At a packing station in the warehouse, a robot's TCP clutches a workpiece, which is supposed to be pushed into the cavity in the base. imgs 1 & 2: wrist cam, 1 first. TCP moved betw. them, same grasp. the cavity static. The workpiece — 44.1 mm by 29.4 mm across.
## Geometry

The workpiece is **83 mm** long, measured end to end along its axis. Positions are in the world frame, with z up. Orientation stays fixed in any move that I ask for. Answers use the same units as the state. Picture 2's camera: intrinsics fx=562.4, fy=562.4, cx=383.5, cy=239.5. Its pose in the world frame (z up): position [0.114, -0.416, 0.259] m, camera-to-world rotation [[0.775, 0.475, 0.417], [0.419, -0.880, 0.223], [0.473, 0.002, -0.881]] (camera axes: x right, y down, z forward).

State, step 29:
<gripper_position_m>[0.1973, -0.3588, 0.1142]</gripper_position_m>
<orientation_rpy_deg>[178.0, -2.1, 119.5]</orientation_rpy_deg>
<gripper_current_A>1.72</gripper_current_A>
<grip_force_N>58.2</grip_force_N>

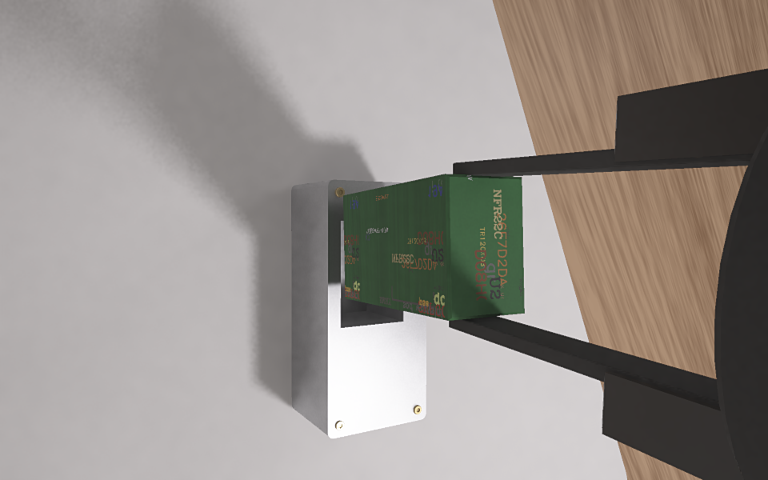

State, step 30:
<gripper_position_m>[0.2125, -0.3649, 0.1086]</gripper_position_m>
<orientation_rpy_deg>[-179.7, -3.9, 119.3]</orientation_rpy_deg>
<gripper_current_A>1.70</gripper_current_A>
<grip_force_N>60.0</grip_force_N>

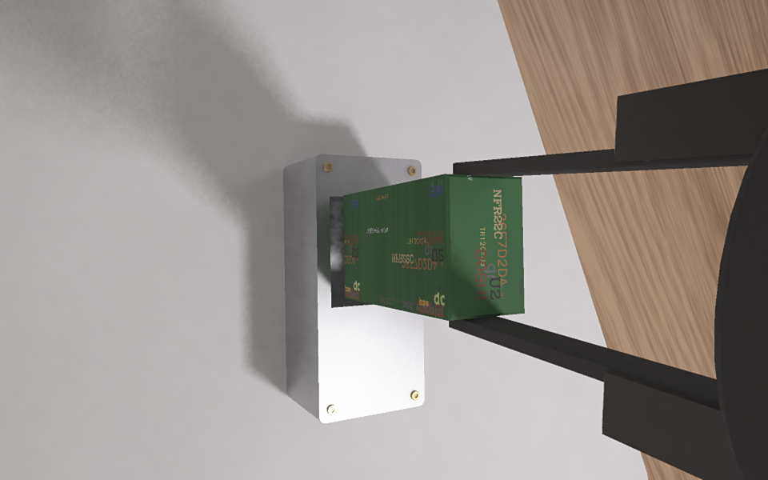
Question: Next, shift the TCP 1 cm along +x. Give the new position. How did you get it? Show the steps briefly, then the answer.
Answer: Now at [0.2125, -0.3649, 0.1086]
Move by [0.0100, 0.0000, 0.0000]
x: 0.2125 + 0.0100 = 0.2225
y: -0.3649 + 0.0000 = -0.3649
z: 0.1086 + 0.0000 = 0.1086
Final answer: [0.2225, -0.3649, 0.1086]
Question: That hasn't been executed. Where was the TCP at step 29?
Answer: [0.1973, -0.3588, 0.1142]
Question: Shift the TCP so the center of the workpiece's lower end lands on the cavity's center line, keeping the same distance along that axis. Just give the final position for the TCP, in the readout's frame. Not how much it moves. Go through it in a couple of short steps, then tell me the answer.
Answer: Now at [0.2125, -0.3649, 0.1086]
Move by [-0.0016, -0.0034, 0.0000]
x: 0.2125 - 0.0016 = 0.2109
y: -0.3649 - 0.0034 = -0.3683
z: 0.1086 + 0.0000 = 0.1086
Final answer: [0.2109, -0.3683, 0.1086]
